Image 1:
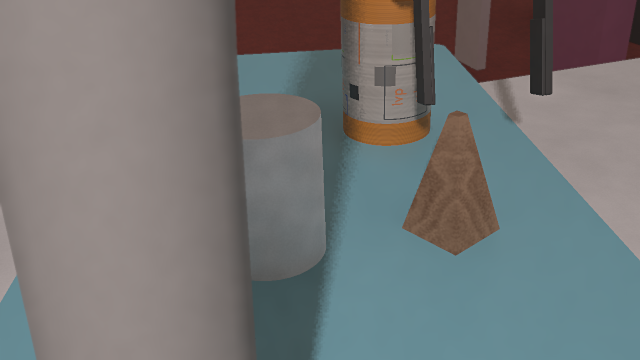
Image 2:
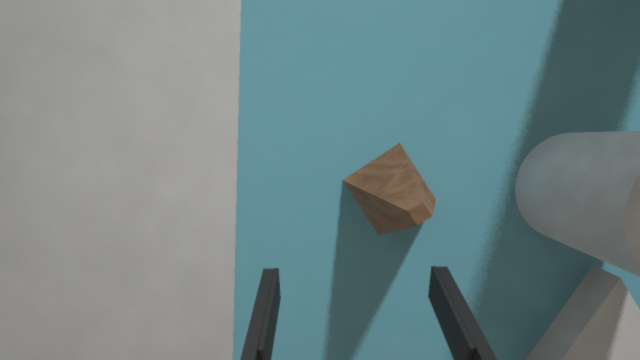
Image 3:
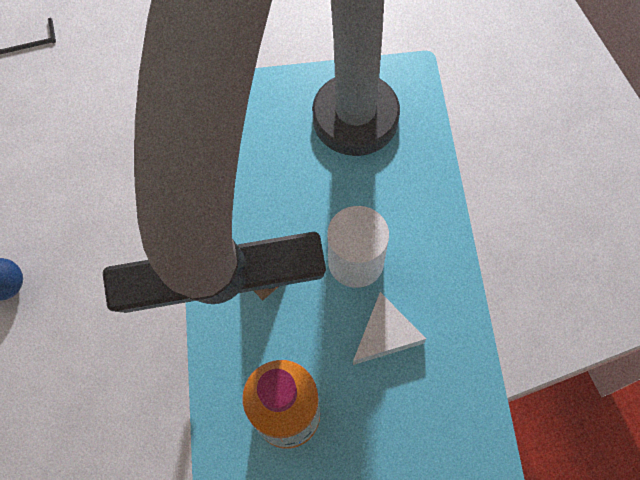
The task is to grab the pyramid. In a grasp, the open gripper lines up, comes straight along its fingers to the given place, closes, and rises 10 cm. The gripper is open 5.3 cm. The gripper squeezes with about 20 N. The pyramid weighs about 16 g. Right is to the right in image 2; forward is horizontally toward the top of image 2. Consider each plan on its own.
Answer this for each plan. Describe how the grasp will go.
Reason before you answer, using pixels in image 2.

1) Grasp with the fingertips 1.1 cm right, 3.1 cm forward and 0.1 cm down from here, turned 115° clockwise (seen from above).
Open fingertips: (353, 262) and (418, 126)
Their height above the table: 5.5 cm
Way in: clear.
Between the pads: nothing. They close 0.1 cm short of it.
Answer: The fingers miss it, and close on air.

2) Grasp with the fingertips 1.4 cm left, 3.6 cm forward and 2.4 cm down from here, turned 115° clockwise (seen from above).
Open fingertips: (291, 231) and (344, 113)
Their height above the table: 3.2 cm
Way in: clear.
Between the pads: nothing. They close 2.0 cm to the side of it.
Answer: The fingers miss it, and close on air.
